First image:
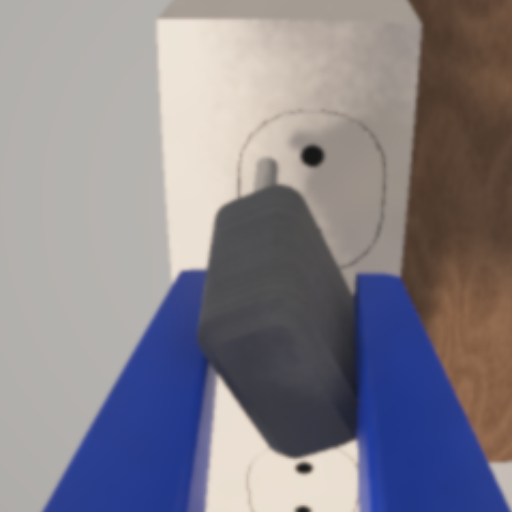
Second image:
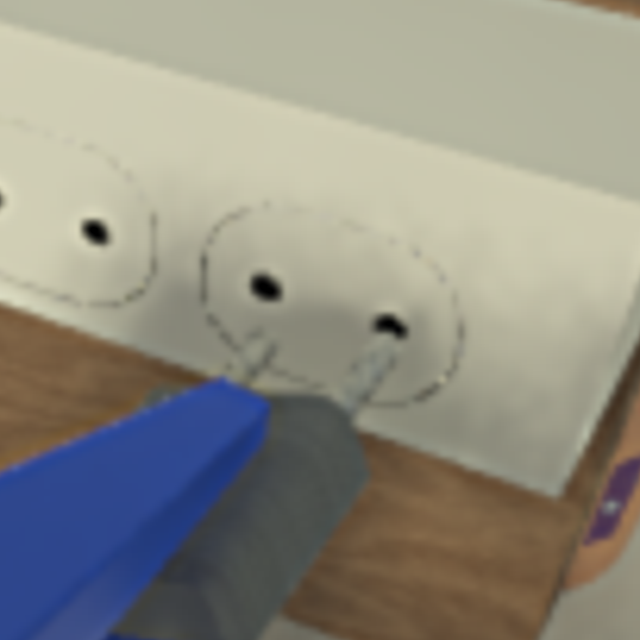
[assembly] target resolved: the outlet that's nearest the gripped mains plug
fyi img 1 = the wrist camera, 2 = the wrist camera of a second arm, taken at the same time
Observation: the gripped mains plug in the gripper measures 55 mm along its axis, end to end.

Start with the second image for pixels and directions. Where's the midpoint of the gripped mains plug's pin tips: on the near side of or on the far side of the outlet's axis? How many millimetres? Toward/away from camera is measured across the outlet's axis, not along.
6 mm to the near side
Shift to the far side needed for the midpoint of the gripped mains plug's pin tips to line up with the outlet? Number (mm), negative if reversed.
6
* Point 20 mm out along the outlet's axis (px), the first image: x=311, y=241
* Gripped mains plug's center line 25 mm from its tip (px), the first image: x=286, y=276
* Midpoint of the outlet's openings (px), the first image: x=311, y=196
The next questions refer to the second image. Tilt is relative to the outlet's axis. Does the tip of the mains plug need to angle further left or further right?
Further left
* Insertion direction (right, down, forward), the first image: [-0.01, -0.45, 0.89]
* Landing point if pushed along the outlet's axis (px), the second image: x=359, y=289
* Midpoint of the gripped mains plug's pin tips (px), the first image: x=286, y=203
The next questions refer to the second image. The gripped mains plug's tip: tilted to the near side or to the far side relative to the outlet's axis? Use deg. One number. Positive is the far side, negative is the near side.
-2
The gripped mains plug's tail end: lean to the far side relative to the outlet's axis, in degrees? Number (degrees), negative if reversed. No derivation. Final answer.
2
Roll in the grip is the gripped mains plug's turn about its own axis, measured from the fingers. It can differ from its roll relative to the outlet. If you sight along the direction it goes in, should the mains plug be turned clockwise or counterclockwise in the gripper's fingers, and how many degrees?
Clockwise, 25 degrees
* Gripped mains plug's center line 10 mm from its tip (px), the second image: x=292, y=386
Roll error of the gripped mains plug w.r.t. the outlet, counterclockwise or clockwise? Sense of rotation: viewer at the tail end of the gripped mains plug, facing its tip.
Counterclockwise
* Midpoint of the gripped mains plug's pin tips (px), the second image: x=325, y=341
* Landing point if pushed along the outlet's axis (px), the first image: x=288, y=178
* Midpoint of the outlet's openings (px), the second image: x=326, y=307
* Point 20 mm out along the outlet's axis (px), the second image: x=270, y=393
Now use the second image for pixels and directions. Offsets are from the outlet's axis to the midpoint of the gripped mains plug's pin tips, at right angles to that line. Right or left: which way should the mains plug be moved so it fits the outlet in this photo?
left
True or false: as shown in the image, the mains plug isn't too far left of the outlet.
True
